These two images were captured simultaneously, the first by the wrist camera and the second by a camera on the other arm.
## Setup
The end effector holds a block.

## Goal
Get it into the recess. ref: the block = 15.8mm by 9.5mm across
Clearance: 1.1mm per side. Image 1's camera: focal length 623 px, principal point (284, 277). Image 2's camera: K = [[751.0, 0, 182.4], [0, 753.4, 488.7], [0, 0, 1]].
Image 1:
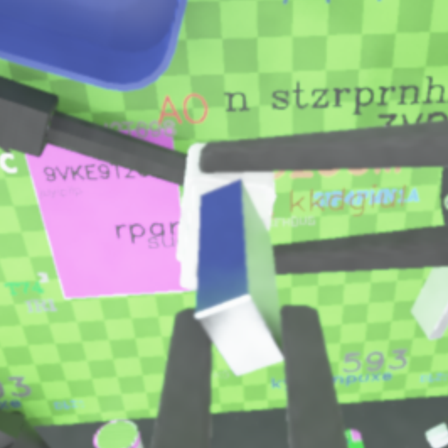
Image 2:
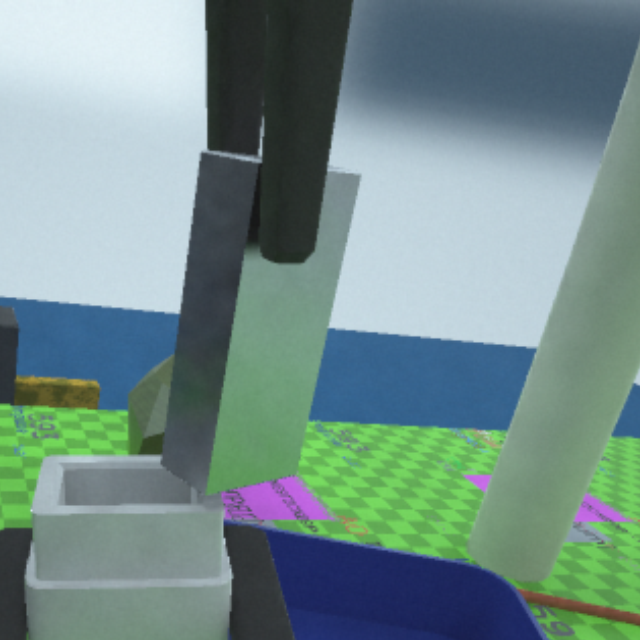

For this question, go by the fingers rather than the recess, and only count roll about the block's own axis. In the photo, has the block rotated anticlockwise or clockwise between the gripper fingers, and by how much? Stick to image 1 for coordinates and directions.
It has rotated 23° anticlockwise between the fingers.

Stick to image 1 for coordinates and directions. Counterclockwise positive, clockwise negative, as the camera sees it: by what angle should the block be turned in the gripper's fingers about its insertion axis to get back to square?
-23°

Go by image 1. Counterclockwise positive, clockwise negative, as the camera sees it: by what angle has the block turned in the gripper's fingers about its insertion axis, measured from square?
23°

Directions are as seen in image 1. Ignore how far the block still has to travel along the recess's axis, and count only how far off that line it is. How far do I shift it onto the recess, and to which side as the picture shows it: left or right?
2.7 mm to the left

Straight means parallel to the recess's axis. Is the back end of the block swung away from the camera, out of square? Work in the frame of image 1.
No

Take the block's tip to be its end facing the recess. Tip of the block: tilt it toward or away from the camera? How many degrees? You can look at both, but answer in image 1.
Toward, 6°

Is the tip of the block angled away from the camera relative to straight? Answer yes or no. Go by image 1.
yes

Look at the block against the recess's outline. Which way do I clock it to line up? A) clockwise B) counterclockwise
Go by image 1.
A

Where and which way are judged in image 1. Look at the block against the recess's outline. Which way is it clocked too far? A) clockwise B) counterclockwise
B

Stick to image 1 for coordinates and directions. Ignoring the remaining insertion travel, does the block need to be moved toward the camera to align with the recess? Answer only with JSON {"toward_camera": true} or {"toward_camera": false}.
{"toward_camera": false}

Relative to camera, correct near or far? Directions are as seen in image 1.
Far
